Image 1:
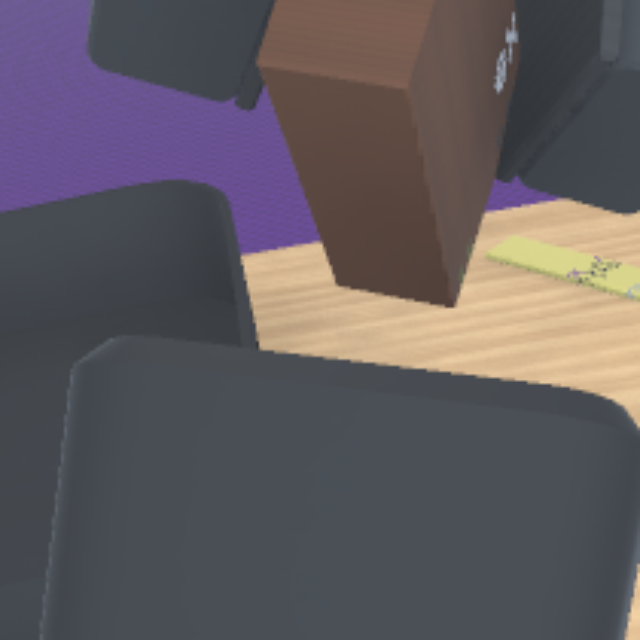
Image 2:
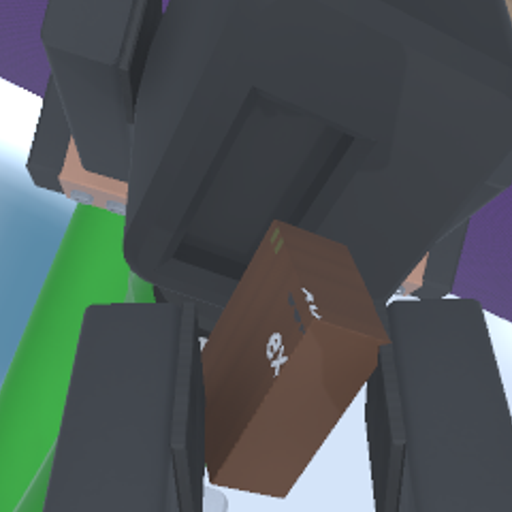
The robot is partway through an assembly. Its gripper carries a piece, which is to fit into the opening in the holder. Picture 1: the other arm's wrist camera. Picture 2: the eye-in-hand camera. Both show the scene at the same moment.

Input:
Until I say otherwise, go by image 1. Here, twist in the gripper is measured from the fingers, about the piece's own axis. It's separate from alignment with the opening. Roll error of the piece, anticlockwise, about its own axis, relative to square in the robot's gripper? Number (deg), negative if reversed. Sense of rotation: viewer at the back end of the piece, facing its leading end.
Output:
-29.1
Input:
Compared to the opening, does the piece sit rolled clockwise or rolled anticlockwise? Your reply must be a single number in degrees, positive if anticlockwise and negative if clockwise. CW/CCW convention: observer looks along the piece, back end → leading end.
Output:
-2.8
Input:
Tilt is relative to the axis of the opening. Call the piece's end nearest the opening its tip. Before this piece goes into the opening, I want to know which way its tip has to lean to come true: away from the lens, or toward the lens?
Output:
Away from the lens
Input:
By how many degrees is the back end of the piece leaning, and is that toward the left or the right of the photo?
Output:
8.6°, toward the right.
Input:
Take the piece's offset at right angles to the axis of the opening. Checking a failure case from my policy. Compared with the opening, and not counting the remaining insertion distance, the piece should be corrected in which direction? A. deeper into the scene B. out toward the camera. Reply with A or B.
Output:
A
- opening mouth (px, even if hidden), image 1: [319, 416]
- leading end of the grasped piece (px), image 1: [366, 201]
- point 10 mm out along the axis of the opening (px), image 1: [338, 288]
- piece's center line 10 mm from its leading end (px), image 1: [404, 80]
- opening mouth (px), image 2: [258, 210]
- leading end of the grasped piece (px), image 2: [262, 314]
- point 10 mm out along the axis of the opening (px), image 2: [259, 260]
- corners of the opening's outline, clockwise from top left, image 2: [259, 104], [356, 147], [257, 296], [171, 267]
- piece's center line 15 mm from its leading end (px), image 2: [287, 386]
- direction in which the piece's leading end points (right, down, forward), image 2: [-0.24, -0.71, 0.66]
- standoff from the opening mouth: 15.3 mm
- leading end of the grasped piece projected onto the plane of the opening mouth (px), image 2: [260, 236]
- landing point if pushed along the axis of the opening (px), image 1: [336, 407]
